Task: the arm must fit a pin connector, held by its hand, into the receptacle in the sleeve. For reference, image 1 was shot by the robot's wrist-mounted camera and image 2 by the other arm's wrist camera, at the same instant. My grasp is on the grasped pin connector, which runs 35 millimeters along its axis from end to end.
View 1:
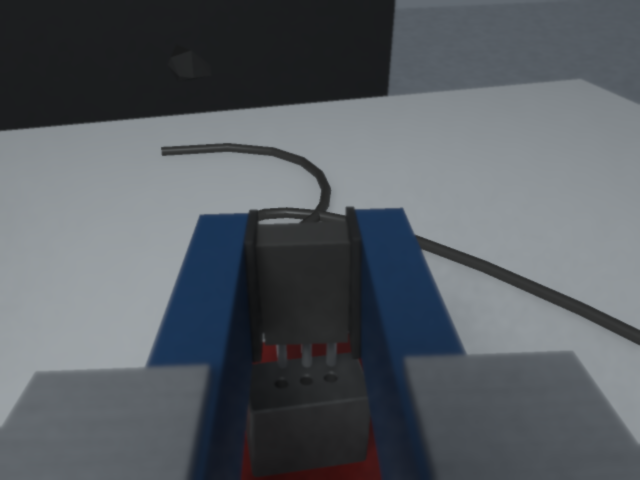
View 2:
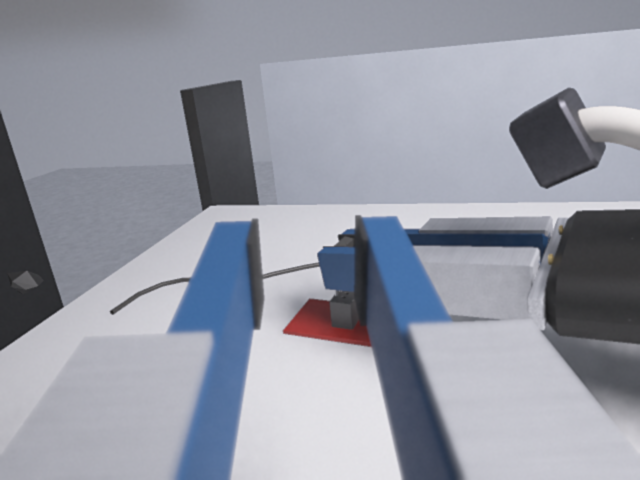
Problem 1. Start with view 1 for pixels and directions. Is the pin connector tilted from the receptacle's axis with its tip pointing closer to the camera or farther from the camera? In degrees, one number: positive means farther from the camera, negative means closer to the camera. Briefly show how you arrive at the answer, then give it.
If it were straight, the pin connector would be seen about 49° from end-on
It's seen about 40° from end-on
Its tail end leans 49 - 40 = 9° closer to the camera, so its tip points farther from the camera
So: +9

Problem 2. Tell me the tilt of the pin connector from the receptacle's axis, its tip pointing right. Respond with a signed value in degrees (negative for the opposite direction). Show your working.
Tip at (307, 363)
30 mm back along its center line: (303, 254)
If it were straight, that would be at (309, 239)
The difference has a component of 6.0 px left
At about 5.48 px/mm, that's 6.0 / 5.48 = 1.1 mm
Its tail end leans asin(1.1 / 30) = 2° that way, so its tip points right
So: +2

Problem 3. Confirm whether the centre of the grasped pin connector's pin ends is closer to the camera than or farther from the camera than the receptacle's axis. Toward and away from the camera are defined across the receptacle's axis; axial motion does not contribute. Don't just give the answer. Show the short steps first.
View 1: tip at (307, 363), receptacle at (306, 379)
View 2: tip at (340, 291), receptacle at (346, 293)
Let g be the gap along the axis, d the offset away from view 1's camera, and s the offset to the right in view 1
s ≈ 0.1 mm
In view 1 it looks 3.3 mm out along the axis: 0.74 g + 0.68 d = 3.3
In view 2 it looks -3.6 mm across the axis (right is positive): -0.84 d + 0.54 s = -3.6
Solving: g = 0.5 mm, d = 4.4 mm
So: Farther

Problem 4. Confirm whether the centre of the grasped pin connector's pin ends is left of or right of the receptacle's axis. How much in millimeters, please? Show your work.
Tip at (307, 363), receptacle at (306, 379)
Gap along the axis ≈ 0.5 mm
Pushed straight in, it lands at (307, 365)
Its miss has a component of 0.5 px right
Scale that way ≈ 4.85 px/mm
Offset = 0.5 / 4.85 = 0.1 mm
So: 0.1 mm right

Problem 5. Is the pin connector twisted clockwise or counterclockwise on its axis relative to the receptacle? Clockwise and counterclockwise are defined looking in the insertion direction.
Clockwise

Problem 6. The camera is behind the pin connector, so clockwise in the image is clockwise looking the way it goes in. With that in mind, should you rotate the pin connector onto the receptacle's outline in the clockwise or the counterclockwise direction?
Rotate it in the counterclockwise direction.
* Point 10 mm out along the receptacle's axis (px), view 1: (307, 341)
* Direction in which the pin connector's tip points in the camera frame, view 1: [0.01, 0.77, 0.64]
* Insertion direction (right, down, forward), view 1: [-0.03, 0.86, 0.51]
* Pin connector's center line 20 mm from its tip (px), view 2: (341, 264)
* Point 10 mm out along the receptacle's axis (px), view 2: (345, 279)
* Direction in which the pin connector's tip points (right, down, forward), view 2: [-0.02, 0.88, 0.47]
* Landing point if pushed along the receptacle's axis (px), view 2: (340, 291)
